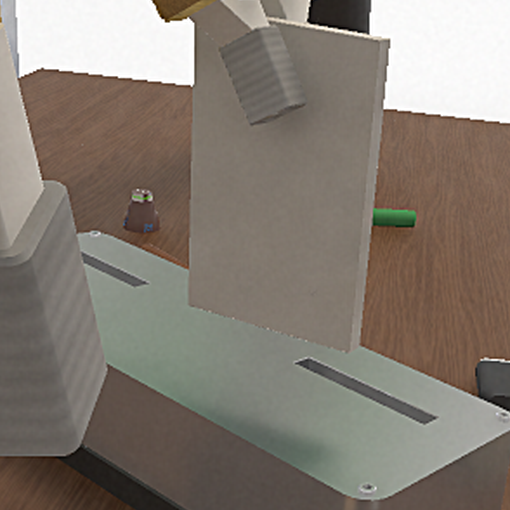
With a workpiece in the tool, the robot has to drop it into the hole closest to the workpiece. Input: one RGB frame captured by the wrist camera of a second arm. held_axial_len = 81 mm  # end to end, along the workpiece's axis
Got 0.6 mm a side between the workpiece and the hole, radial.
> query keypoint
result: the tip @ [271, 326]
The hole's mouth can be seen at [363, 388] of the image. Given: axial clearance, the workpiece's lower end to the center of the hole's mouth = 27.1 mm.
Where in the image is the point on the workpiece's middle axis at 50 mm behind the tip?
[282, 148]

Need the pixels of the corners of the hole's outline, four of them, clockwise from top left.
[294, 362], [309, 357], [438, 417], [424, 424]

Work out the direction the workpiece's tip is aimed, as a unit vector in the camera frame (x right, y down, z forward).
[-0.11, 0.89, 0.43]

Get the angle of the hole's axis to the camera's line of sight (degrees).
64 deg

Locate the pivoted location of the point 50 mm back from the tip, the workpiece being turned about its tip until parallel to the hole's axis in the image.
[282, 148]

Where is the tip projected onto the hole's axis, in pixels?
[372, 308]

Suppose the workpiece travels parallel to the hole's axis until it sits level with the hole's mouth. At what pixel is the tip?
[266, 411]

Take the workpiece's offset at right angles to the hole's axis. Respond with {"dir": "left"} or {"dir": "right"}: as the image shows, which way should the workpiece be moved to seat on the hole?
{"dir": "right"}

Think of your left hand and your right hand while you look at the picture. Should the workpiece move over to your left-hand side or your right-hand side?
It should move over to the right-hand side.

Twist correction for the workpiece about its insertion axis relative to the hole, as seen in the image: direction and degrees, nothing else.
clockwise 14°

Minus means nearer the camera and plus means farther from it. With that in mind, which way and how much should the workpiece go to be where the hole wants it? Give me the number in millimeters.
+21 mm

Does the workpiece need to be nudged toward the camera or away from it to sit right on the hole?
Away from it

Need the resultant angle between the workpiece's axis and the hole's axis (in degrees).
0 deg
